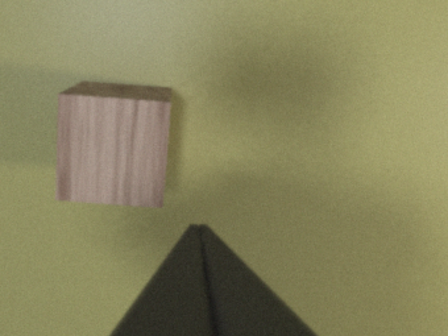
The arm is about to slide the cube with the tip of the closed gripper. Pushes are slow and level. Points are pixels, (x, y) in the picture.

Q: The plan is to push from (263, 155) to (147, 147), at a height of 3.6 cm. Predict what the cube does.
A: It slides along with almost no turn.
